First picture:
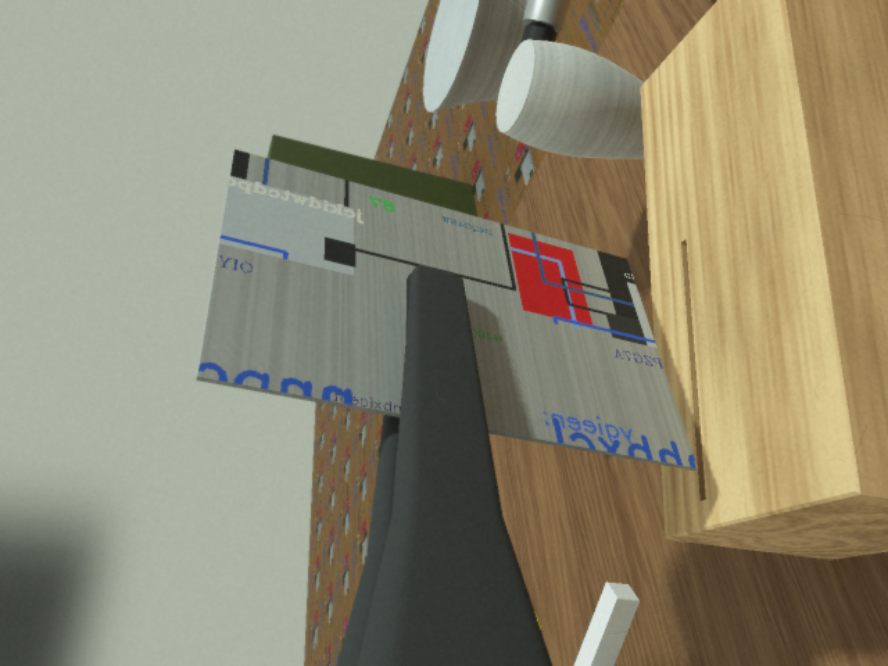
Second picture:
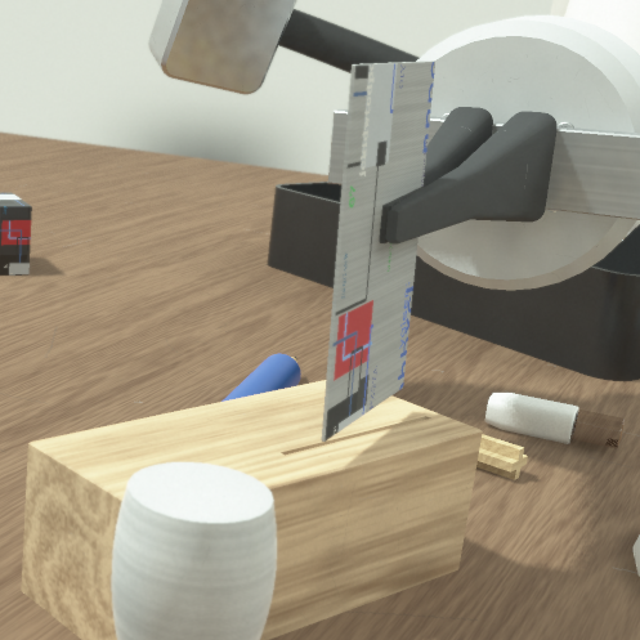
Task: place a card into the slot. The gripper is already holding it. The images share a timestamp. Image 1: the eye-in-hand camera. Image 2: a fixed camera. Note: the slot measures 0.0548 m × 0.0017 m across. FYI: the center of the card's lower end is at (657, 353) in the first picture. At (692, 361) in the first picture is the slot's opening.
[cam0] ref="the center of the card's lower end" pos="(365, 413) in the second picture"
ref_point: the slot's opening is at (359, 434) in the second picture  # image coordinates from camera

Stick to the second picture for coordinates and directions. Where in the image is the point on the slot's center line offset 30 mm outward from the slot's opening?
(374, 322)

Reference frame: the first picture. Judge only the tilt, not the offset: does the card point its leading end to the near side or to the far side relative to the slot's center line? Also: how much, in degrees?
Far side, 2 degrees

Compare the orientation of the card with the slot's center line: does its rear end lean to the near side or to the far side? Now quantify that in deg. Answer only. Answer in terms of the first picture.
Near side, 2 degrees

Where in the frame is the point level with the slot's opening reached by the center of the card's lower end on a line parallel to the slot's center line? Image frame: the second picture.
(361, 437)

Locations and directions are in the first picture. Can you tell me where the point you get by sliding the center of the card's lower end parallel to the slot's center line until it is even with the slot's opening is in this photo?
(686, 359)

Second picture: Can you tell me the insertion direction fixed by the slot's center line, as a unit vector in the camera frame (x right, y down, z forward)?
[-0.04, 0.95, 0.30]

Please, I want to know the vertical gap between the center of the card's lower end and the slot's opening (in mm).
7 mm

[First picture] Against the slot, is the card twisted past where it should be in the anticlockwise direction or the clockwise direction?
anticlockwise

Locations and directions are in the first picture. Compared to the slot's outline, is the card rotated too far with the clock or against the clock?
against

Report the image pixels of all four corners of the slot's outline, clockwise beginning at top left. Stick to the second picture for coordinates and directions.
(281, 452), (424, 416), (429, 418), (287, 454)

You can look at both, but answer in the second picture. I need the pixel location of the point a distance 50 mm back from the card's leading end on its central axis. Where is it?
(382, 216)

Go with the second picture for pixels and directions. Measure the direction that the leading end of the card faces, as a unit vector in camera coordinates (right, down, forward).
[-0.01, 0.96, 0.26]

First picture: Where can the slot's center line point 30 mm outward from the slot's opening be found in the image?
(556, 334)

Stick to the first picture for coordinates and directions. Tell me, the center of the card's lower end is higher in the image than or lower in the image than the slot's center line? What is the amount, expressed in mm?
0 mm

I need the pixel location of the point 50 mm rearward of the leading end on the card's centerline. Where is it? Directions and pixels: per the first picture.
(423, 297)

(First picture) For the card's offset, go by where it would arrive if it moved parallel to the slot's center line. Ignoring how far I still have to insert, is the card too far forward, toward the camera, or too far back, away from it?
It's too far back.

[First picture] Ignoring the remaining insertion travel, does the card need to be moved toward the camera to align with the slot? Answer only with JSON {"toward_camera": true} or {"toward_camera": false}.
{"toward_camera": true}

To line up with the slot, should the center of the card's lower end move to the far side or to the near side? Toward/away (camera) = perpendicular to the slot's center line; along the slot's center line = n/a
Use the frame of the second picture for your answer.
Far side

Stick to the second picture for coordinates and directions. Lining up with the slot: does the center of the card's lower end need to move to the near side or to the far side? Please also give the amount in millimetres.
Far side, 2 mm
